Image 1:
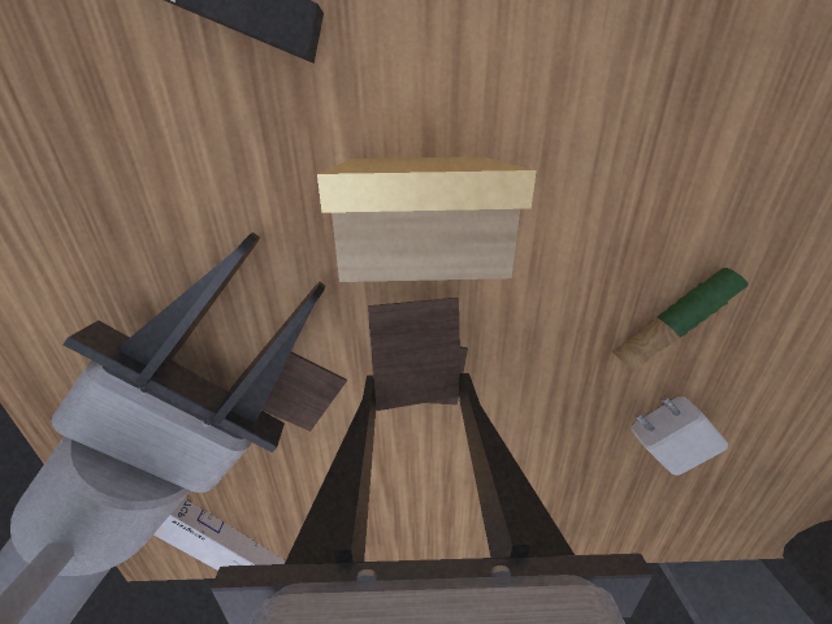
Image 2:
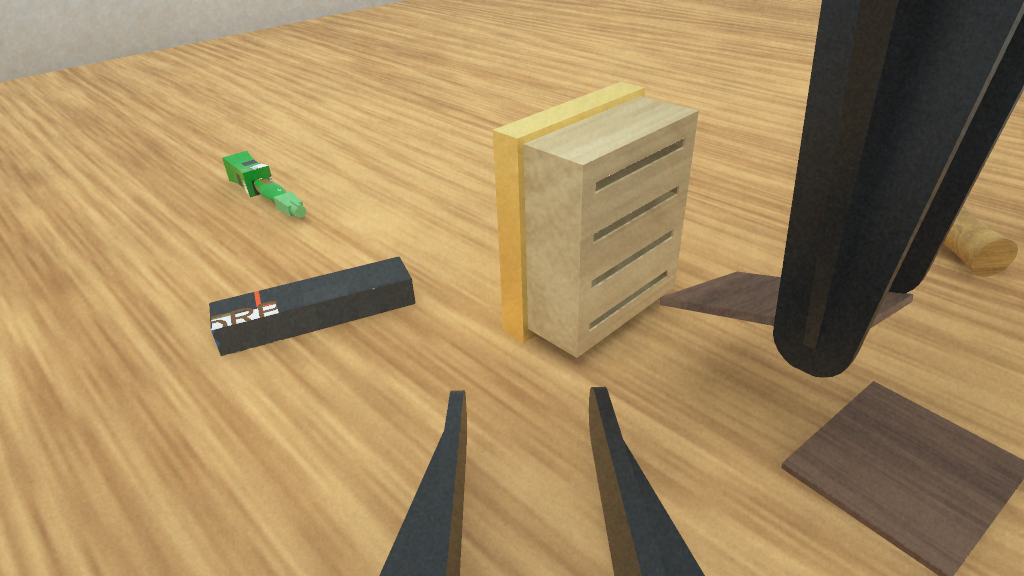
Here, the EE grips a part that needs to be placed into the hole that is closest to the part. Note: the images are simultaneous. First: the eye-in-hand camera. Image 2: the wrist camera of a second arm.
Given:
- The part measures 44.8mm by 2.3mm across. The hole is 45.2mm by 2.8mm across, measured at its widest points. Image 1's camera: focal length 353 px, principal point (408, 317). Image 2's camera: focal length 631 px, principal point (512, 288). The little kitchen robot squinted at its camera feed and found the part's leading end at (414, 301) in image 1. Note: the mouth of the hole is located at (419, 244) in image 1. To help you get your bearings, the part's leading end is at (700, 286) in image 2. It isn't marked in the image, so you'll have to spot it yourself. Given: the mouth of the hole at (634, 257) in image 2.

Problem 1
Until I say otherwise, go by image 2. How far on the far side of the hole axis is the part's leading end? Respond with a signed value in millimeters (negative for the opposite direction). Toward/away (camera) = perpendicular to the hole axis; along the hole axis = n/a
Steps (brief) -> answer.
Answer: Image 2: leading end at (700, 286), hole at (634, 257)
Image 1: leading end at (414, 301), hole at (419, 244)
Let g be the gap along the axis, d the offset away from image 2's camera, and s the offset downward in image 2
s ≈ 0.0 mm
In image 2 it looks 22.2 mm out along the axis: 0.88 g + 0.48 d = 22.2
In image 1 it looks -2.5 mm across the axis (right is positive): 0.77 d - 0.63 s = -2.5
Solving: g = 27.0 mm, d = -3.2 mm
Answer: -3.2
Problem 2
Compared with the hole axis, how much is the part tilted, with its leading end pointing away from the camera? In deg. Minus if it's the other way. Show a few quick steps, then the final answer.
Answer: If it were straight, the part would be seen about 68° from end-on
It's seen about 61° from end-on
Its rear end leans 68 - 61 = 7° towards the camera, so its leading end points away from the camera
Answer: 7
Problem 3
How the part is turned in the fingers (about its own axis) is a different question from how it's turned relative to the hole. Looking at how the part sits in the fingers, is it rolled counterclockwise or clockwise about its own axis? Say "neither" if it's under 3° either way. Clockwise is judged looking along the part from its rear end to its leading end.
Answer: Clockwise
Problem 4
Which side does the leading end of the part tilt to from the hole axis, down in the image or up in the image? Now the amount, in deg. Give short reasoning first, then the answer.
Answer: Leading end at (700, 286)
50 mm back along its center line: (876, 313)
If it were straight, that would be at (866, 360)
The difference has a component of 45.7 px up in the image
At about 3.9 px/mm, that's 45.7 / 3.9 = 11.7 mm
Its rear end leans asin(11.7 / 50) = 14° that way, so its leading end points down in the image
Answer: Down, 14°
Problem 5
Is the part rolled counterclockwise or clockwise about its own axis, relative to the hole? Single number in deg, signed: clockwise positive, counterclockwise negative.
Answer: 15
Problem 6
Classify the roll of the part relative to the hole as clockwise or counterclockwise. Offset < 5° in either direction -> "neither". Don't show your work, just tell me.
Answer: Clockwise
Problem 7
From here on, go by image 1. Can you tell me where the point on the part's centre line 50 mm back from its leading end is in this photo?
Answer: (419, 399)
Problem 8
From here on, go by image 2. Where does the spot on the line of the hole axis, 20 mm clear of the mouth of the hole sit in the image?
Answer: (685, 280)
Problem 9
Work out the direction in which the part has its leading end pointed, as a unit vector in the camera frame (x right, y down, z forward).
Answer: [-0.68, -0.14, 0.72]
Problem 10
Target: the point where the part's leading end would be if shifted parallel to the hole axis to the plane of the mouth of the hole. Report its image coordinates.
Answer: (630, 256)
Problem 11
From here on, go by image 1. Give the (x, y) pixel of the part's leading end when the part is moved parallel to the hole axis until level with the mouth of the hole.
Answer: (414, 246)
